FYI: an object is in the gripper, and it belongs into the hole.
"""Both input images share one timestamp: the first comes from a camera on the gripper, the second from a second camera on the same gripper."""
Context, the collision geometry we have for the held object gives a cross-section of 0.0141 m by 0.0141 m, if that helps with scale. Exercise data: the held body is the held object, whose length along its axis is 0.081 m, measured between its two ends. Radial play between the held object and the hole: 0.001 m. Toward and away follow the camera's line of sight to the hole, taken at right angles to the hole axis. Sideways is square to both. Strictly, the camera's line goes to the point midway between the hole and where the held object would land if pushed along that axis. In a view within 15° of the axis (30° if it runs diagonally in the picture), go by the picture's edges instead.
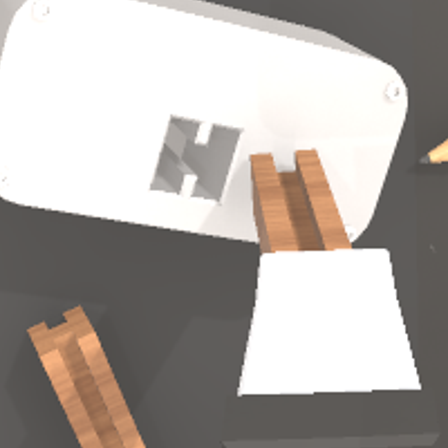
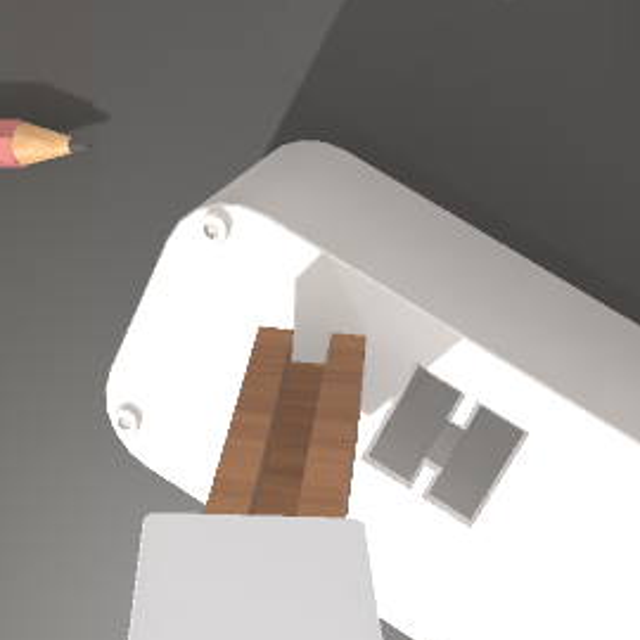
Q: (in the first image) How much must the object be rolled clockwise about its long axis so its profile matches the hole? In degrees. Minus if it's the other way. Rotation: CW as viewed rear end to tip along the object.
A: +21
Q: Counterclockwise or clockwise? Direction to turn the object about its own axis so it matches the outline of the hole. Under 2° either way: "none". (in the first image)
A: clockwise
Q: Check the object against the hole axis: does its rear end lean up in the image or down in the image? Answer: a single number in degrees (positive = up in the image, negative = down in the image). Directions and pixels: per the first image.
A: -3
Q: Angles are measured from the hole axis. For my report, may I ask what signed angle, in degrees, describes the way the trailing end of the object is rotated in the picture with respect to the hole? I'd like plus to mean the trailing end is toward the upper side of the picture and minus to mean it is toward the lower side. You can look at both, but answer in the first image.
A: -3°
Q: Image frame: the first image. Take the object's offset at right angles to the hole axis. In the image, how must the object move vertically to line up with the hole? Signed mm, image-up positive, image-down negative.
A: +6 mm
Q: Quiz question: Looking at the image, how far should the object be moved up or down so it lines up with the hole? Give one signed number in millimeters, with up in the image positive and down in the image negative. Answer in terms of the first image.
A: +6 mm
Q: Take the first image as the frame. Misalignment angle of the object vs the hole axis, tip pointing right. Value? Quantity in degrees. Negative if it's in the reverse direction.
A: +17
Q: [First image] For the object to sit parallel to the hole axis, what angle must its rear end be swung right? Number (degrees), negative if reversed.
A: +17
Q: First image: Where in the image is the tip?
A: (284, 182)
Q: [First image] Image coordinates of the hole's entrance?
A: (197, 161)
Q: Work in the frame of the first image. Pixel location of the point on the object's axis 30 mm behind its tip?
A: (302, 245)
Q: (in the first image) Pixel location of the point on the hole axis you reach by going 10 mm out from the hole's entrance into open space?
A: (213, 177)
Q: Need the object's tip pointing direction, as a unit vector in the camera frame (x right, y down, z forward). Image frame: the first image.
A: [-0.10, -0.40, 0.91]
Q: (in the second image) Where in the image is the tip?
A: (309, 379)
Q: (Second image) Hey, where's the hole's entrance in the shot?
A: (442, 446)
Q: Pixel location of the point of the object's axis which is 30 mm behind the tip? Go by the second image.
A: (285, 492)
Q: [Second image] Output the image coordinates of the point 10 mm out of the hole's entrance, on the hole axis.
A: (418, 481)
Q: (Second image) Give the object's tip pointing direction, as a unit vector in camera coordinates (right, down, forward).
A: [0.09, -0.36, 0.93]
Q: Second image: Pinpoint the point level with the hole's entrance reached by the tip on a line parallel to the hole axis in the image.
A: (319, 368)
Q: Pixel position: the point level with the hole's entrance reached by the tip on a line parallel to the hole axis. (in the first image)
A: (277, 176)
